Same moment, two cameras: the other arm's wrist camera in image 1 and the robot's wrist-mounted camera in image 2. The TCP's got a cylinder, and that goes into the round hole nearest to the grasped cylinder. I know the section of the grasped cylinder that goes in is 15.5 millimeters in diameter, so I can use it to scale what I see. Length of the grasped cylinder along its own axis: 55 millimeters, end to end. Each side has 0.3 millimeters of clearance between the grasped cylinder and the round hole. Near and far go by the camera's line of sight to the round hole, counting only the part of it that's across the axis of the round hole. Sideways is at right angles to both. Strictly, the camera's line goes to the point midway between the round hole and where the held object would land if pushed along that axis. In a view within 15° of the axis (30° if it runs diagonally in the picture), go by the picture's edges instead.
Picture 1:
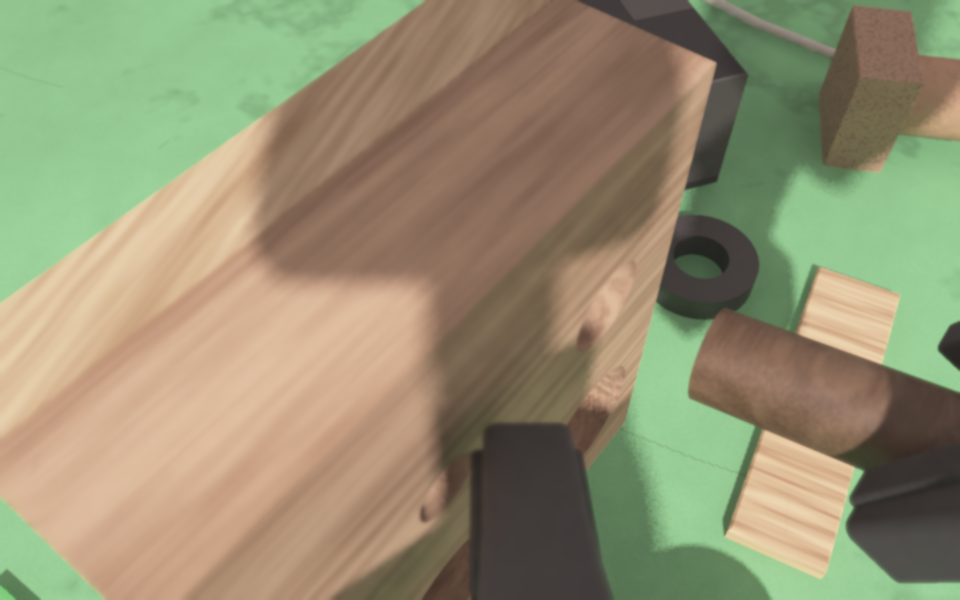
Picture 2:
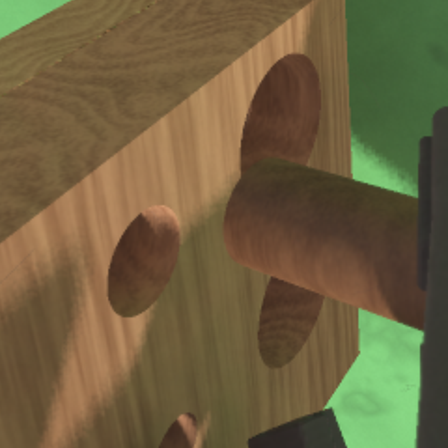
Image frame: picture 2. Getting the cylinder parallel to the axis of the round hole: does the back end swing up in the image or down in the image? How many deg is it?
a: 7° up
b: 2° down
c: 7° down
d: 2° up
d
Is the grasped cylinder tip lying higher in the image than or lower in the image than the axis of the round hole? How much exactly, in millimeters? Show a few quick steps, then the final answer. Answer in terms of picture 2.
Tip at (261, 211), round hole at (145, 260)
Gap along the axis ≈ 15.2 mm
Pushed straight in, it lands at (173, 186)
Its miss has a component of 79.1 px up in the image
Scale that way ≈ 7.16 px/mm
Offset = 79.1 / 7.16 = 11.0 mm
Answer: 11.0 mm higher
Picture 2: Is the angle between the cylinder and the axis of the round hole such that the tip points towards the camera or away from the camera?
Away
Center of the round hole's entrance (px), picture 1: (606, 306)
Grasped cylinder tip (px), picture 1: (708, 354)
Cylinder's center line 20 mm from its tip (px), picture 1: (835, 403)
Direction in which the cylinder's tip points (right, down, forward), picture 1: [-0.83, -0.34, 0.45]
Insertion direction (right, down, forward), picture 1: [-0.78, -0.49, 0.38]
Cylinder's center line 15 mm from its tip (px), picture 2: (347, 239)
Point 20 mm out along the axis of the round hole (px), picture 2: (265, 298)
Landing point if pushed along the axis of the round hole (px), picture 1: (627, 306)
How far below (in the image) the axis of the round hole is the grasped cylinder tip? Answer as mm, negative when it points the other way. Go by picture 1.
-1.8
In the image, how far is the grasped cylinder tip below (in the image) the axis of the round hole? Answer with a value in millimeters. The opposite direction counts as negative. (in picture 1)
-1.8
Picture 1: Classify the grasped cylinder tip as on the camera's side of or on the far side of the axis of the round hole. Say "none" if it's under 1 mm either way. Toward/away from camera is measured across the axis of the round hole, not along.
Far side
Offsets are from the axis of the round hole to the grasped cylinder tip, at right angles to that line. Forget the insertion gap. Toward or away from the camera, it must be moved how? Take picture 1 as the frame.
Toward the camera
